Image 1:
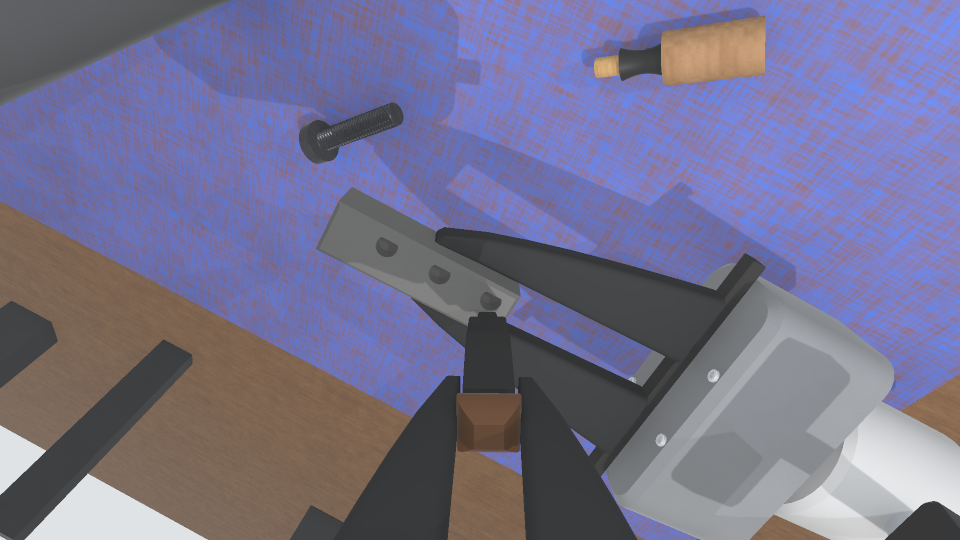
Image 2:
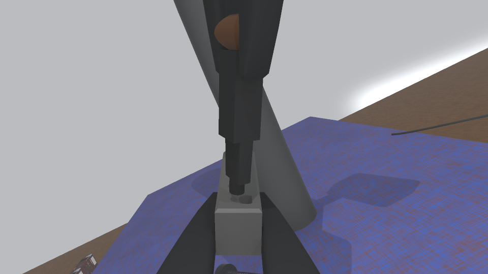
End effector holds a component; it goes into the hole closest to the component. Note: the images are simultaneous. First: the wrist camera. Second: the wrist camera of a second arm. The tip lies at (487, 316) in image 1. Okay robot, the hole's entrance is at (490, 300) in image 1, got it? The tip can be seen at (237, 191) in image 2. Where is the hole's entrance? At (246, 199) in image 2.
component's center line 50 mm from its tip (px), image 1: (488, 390)
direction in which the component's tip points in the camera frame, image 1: [0.02, -0.33, 0.94]
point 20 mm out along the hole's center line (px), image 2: (247, 157)
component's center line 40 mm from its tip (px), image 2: (239, 101)
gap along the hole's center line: 0.004 m
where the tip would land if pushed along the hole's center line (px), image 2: (237, 200)
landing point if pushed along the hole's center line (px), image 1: (487, 311)

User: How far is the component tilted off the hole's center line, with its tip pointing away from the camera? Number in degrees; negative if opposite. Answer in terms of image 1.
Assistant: 2

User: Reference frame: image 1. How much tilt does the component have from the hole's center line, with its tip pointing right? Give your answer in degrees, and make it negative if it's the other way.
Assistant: -1

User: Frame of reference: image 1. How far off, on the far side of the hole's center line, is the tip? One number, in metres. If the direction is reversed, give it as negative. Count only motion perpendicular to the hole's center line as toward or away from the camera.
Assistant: 0.004

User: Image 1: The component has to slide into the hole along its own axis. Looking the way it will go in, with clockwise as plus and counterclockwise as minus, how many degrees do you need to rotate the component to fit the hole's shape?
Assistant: +29°

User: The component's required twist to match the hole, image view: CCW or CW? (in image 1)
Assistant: CW
